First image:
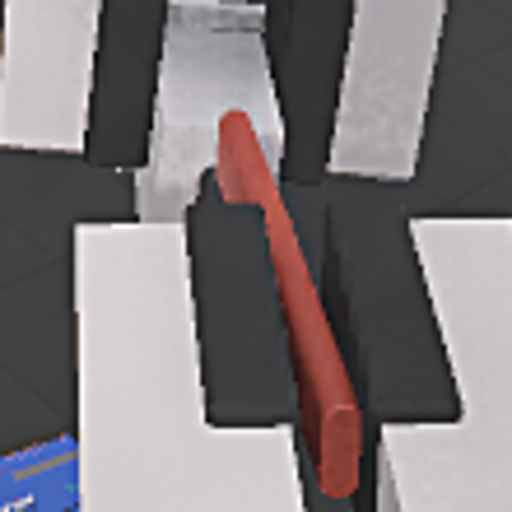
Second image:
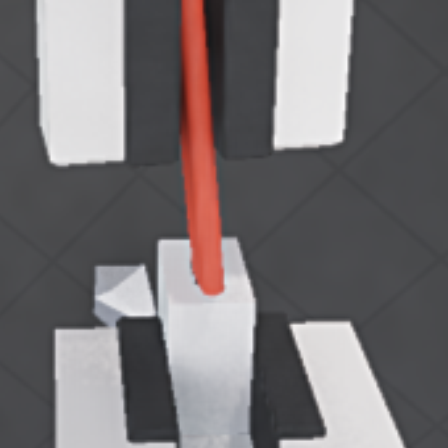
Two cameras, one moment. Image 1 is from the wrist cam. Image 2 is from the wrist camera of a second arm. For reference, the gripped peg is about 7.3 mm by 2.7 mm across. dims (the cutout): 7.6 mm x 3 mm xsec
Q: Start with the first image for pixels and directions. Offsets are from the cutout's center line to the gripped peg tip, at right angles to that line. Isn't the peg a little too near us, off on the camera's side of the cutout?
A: Yes
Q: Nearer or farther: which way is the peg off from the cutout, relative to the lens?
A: Nearer
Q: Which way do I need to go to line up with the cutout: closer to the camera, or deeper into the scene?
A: Deeper into the scene.
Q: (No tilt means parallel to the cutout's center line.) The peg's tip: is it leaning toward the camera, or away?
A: toward
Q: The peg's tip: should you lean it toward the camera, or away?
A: away
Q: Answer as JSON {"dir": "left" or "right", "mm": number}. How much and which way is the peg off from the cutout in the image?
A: {"dir": "right", "mm": 2.5}
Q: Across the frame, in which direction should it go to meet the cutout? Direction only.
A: left
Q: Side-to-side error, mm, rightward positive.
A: 2.5 mm
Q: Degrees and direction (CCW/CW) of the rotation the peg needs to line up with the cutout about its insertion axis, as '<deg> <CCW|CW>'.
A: 6.4 CW
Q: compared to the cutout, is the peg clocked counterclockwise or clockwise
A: counterclockwise
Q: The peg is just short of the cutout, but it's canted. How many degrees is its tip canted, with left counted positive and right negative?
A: +5.0°
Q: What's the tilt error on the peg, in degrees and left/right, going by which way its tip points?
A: 5.0° left
